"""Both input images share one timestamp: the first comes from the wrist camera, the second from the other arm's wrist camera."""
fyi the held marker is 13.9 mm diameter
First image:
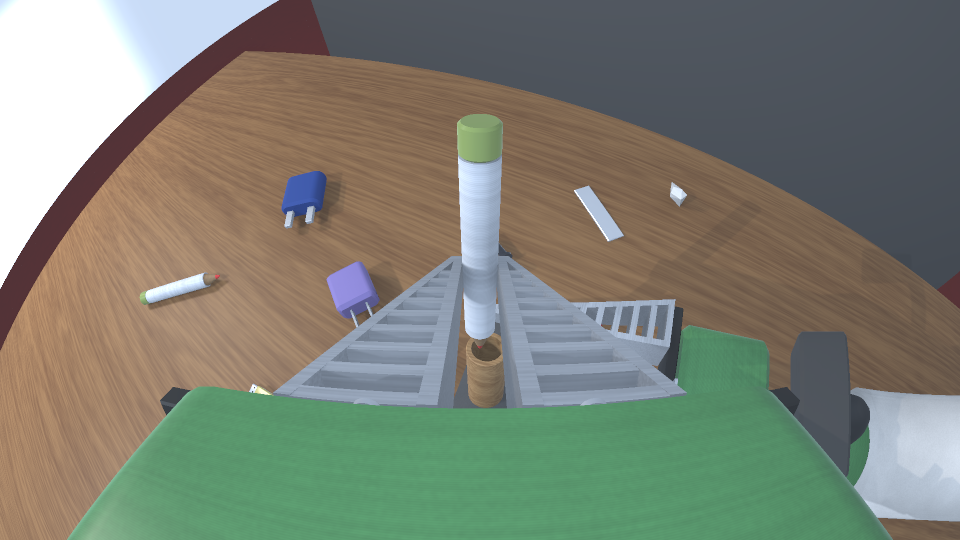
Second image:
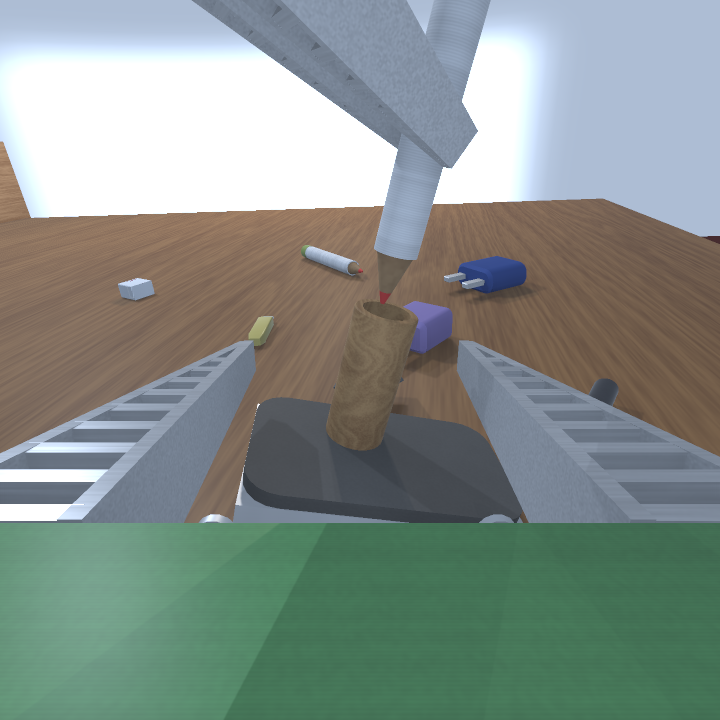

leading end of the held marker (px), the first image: [479, 347]
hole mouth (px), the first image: [487, 348]
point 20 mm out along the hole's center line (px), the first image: [487, 323]
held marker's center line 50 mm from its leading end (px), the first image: [479, 276]
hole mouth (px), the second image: [386, 310]
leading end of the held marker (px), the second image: [382, 303]
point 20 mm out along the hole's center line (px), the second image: [403, 249]
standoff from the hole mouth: 1.1 mm
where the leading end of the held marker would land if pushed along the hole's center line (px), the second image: [381, 306]
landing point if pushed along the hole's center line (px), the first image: [479, 348]

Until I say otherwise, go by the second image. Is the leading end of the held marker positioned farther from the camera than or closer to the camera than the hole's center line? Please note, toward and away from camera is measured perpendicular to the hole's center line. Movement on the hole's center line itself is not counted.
farther

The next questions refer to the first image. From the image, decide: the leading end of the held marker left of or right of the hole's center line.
left

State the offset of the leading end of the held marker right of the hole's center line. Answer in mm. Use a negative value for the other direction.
-3.5
